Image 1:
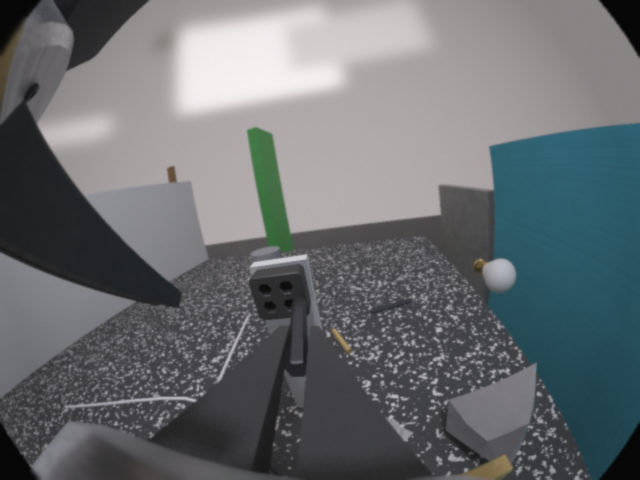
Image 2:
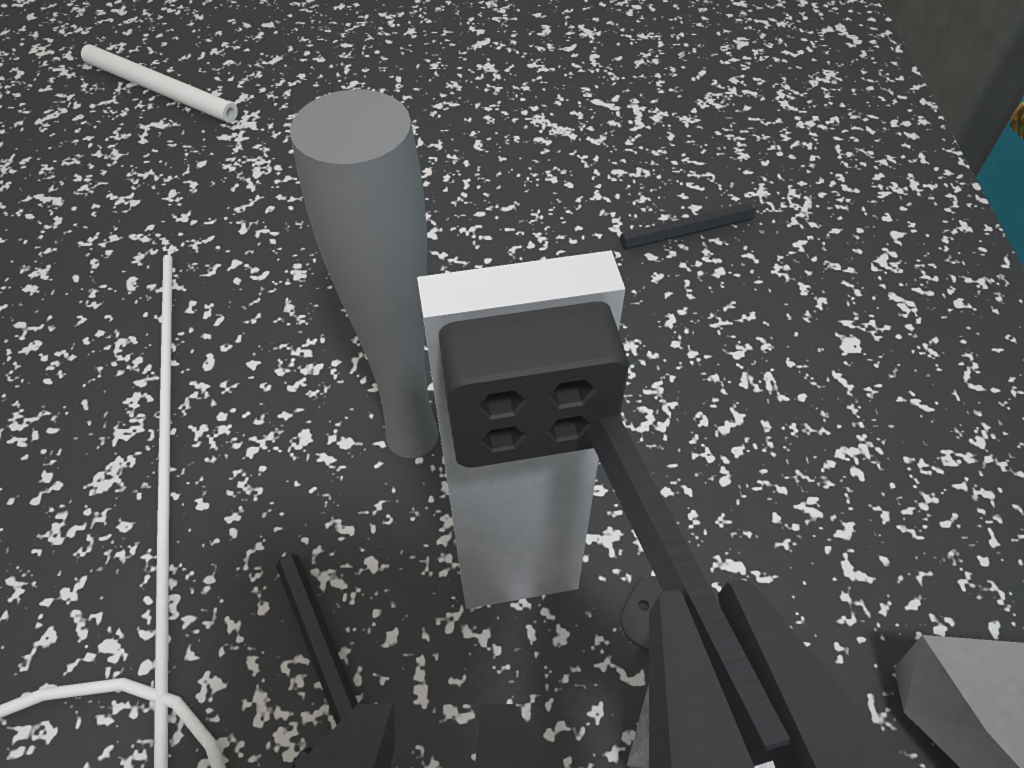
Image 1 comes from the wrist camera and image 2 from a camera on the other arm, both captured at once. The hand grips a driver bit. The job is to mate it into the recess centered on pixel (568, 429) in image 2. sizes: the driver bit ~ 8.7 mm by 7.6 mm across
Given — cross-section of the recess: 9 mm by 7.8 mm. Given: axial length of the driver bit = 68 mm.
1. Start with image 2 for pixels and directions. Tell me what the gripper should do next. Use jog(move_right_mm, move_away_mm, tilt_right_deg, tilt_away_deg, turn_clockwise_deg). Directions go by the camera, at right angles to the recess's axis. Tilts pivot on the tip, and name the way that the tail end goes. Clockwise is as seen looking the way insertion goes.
jog(-7.3, 1.7, -8, 5, -10)
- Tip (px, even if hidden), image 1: (299, 301)
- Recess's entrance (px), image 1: (290, 305)
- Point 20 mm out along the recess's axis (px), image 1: (285, 322)
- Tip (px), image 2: (604, 427)
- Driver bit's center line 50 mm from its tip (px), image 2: (715, 645)
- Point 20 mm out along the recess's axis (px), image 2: (591, 512)
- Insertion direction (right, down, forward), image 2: [-0.18, -0.80, 0.58]
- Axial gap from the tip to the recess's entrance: 2.8 mm
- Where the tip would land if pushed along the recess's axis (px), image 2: (601, 416)
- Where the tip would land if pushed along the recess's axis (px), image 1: (299, 299)
